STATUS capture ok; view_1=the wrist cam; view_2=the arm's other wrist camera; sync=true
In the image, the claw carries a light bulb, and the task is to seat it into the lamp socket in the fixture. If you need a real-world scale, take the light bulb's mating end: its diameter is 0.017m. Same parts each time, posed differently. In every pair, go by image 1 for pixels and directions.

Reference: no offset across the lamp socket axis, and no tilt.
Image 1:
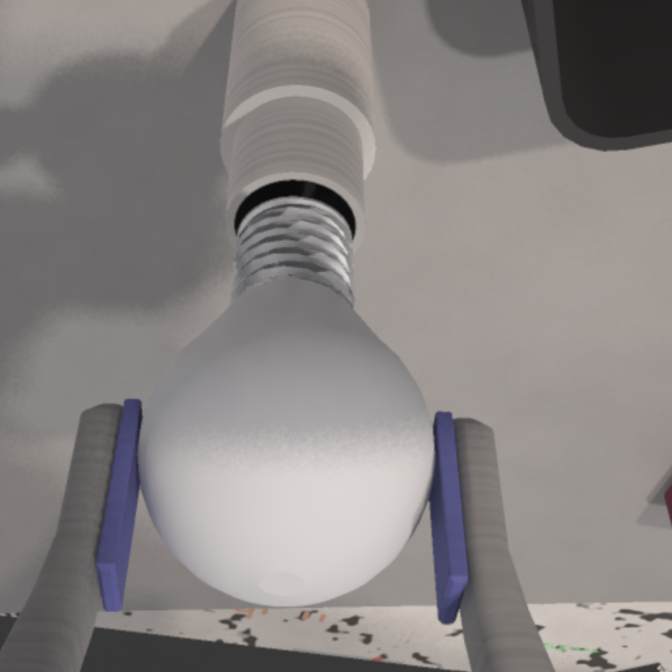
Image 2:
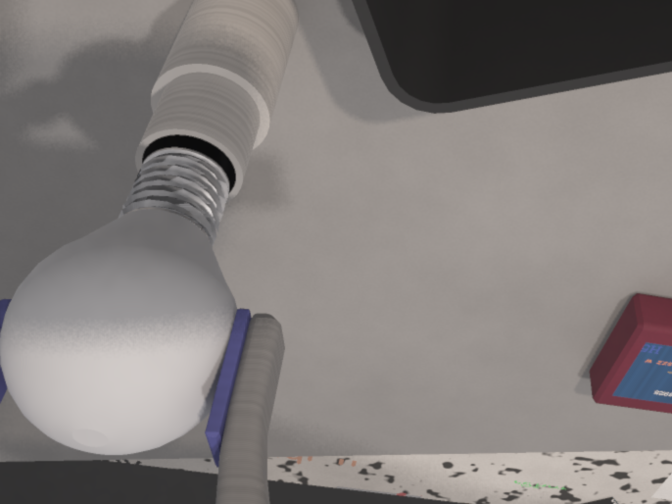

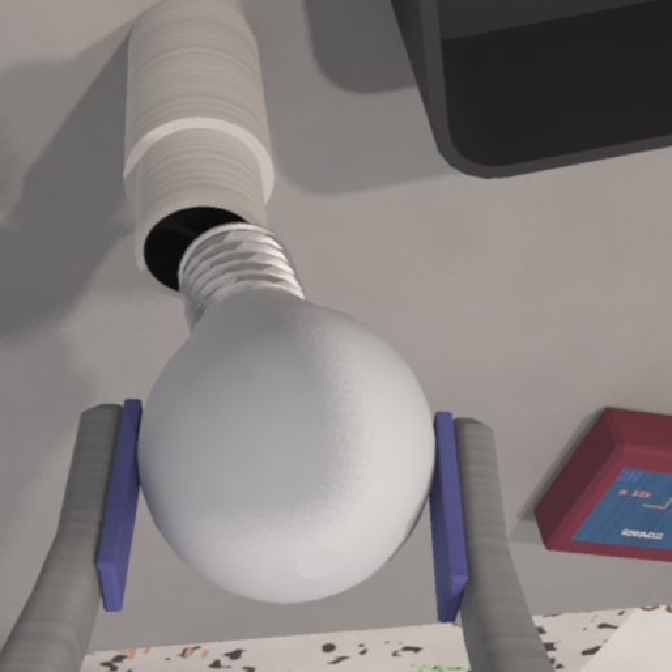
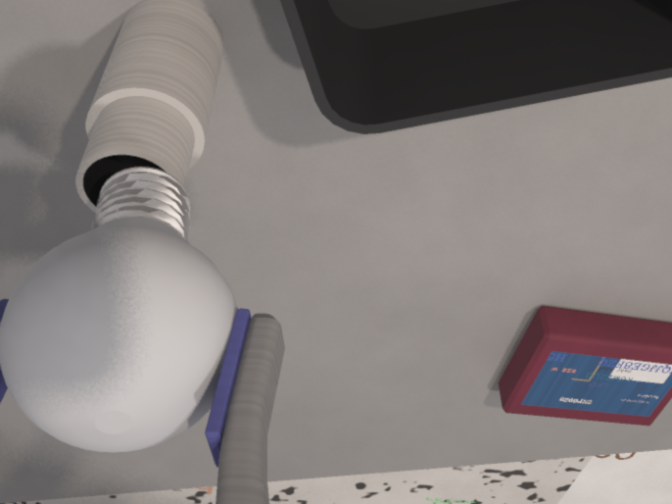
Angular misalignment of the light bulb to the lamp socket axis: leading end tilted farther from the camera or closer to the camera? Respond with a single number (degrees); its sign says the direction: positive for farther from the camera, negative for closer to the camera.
6
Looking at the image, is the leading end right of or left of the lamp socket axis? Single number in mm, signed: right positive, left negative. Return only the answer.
4.6
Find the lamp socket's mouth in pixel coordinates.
[202, 252]

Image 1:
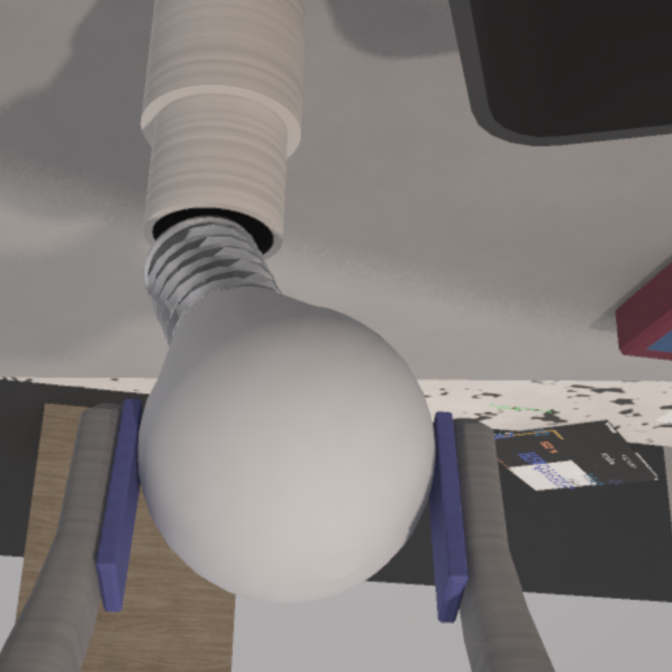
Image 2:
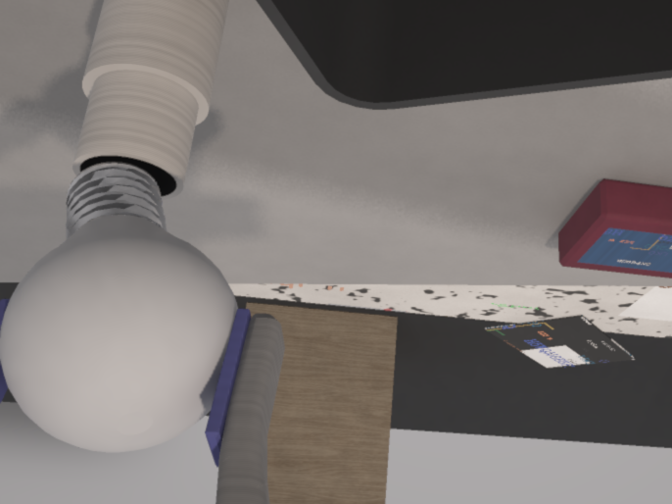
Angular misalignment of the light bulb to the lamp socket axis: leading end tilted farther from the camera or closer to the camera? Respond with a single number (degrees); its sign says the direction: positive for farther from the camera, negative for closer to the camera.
27
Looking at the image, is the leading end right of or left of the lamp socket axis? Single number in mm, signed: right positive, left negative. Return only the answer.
-1.8
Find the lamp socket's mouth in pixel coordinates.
[213, 237]

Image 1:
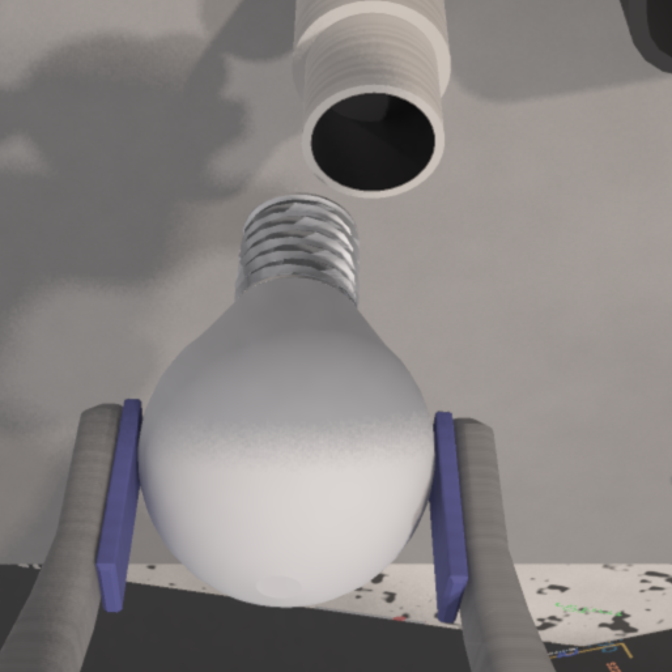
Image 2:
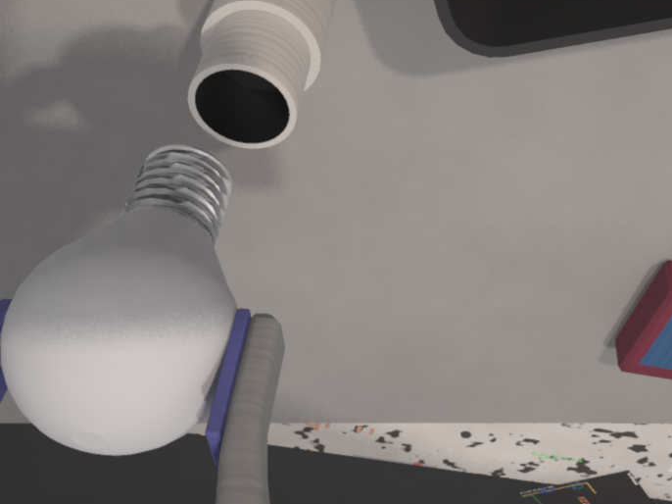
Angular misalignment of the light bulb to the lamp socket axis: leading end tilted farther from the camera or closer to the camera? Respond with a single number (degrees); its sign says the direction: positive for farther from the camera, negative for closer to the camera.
-1
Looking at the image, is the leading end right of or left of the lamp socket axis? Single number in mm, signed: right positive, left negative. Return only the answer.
-10.1
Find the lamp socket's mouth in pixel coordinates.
[372, 144]
